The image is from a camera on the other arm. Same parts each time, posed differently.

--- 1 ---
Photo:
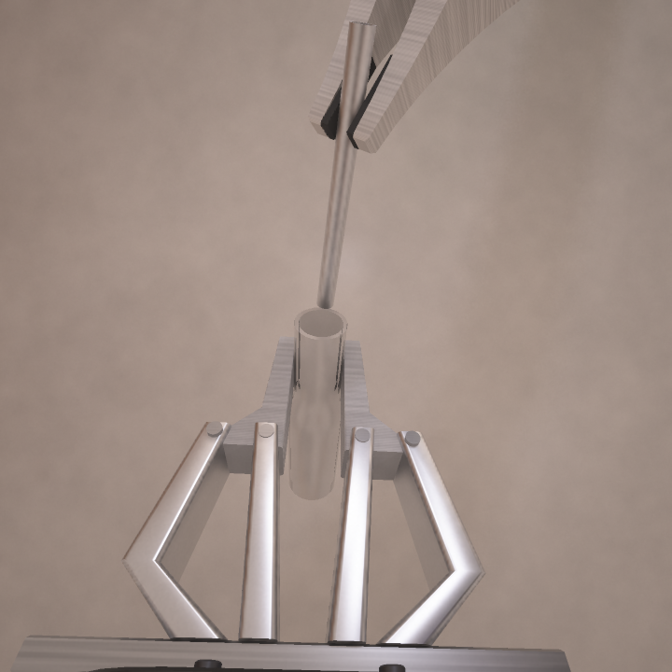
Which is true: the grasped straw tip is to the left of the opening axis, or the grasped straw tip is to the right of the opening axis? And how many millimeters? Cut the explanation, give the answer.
right, 1.0 mm
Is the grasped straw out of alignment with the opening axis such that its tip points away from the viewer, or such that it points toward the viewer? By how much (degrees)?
away, 2.9 degrees
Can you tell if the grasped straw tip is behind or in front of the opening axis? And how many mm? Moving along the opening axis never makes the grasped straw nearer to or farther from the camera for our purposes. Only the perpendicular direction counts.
behind, 9.3 mm

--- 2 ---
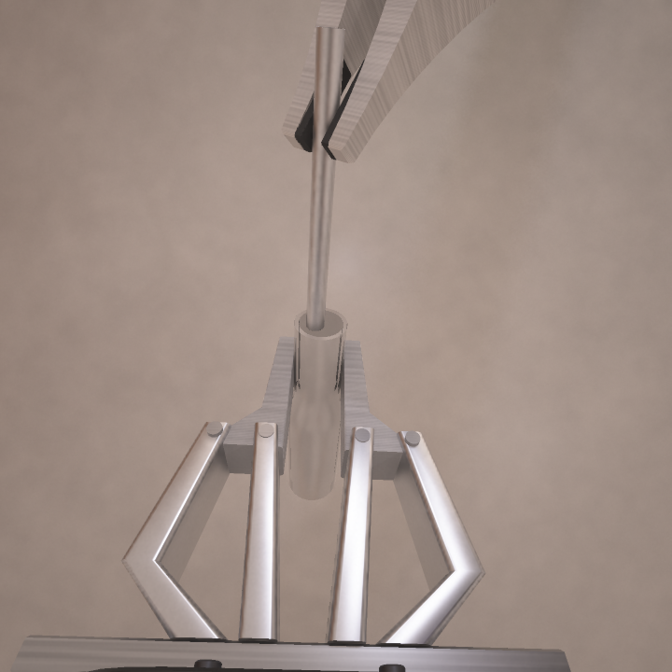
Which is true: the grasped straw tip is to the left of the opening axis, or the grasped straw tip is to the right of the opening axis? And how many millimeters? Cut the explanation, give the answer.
left, 2.0 mm
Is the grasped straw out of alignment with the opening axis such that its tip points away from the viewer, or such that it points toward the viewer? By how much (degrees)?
toward, 0.1 degrees
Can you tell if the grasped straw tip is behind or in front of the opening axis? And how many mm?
in front, 2.2 mm

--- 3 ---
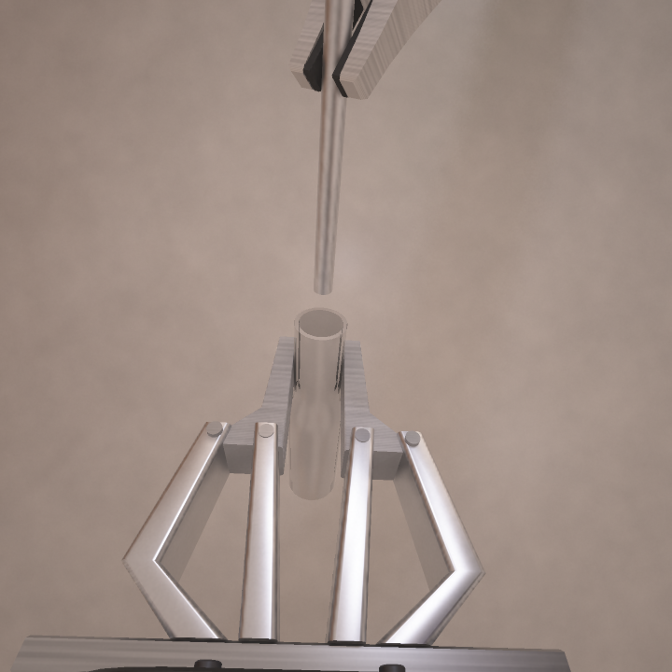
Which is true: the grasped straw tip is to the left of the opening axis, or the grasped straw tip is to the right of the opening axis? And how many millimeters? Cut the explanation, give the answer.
0.0 mm
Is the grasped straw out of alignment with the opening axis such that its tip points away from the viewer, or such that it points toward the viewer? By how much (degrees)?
0.0 degrees
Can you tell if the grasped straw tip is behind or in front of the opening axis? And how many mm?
0.0 mm

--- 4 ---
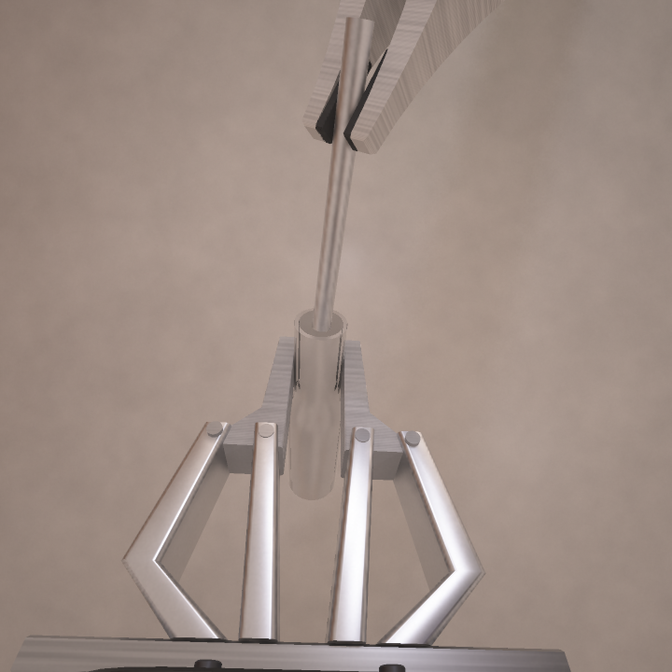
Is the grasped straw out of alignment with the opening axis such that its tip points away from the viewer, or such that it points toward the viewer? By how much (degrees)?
toward, 4.2 degrees
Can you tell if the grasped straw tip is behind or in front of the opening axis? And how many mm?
in front, 5.3 mm

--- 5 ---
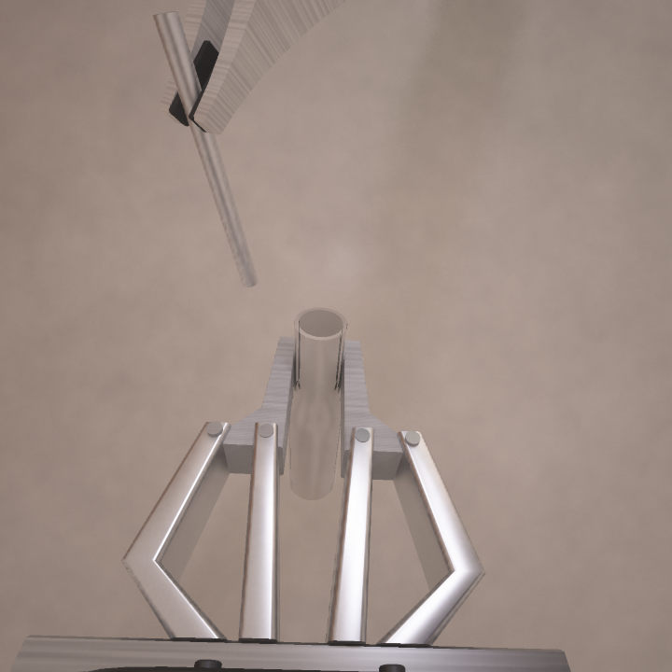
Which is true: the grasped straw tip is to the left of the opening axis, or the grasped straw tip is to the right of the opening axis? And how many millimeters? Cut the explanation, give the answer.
left, 25.0 mm
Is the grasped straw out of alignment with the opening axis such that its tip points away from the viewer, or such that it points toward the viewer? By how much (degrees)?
away, 2.3 degrees
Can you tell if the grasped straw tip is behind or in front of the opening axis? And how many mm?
behind, 23.5 mm

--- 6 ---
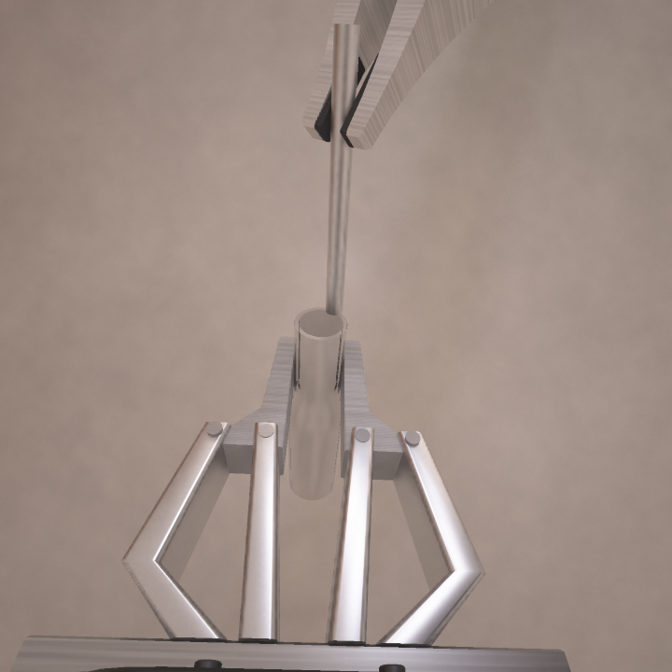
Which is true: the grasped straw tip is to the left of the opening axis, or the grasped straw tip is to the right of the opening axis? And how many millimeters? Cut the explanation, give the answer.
right, 4.3 mm
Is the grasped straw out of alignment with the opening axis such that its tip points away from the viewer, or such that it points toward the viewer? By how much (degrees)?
toward, 1.1 degrees
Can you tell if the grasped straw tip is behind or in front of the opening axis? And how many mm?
behind, 6.3 mm

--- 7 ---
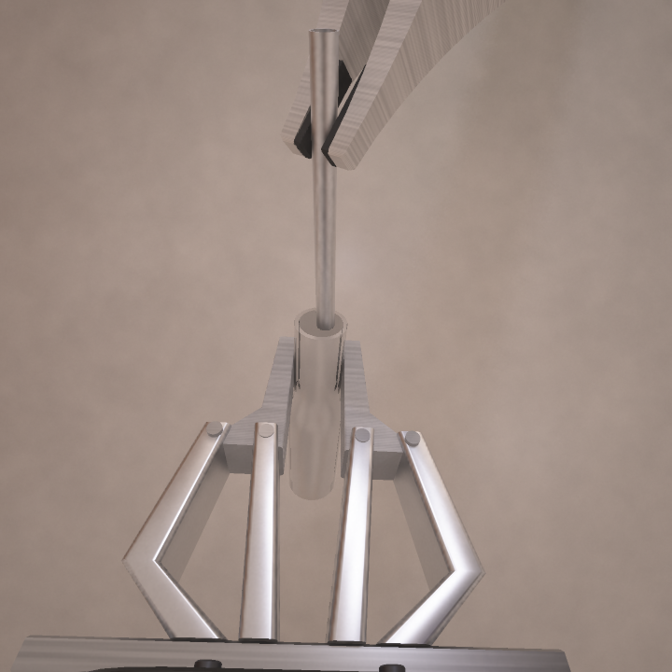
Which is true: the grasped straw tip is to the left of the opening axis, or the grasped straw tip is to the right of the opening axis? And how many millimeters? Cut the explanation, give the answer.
right, 1.6 mm
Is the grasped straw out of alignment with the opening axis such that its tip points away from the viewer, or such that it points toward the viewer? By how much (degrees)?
away, 4.1 degrees
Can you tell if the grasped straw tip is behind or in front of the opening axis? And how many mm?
in front, 1.2 mm

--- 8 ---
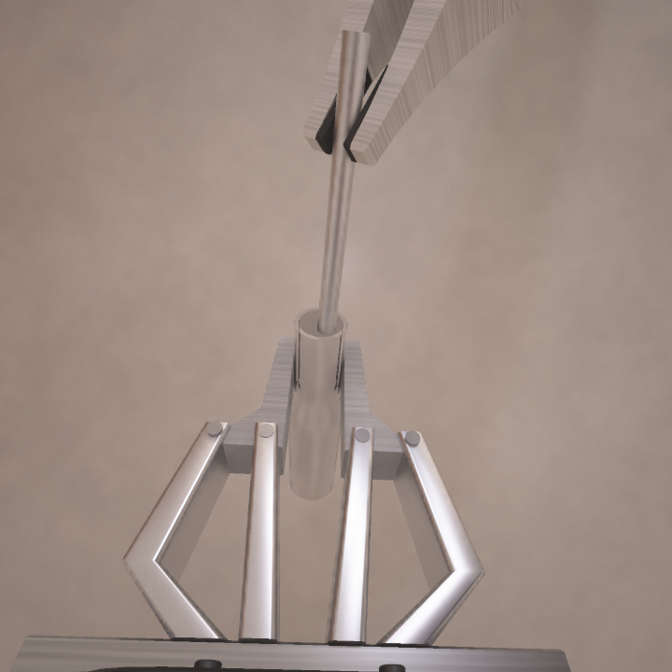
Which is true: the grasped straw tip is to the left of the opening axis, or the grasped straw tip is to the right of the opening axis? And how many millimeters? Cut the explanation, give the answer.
right, 1.9 mm
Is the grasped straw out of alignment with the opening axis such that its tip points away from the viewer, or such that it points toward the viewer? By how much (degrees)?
toward, 2.0 degrees
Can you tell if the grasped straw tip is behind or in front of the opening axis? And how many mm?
in front, 3.9 mm
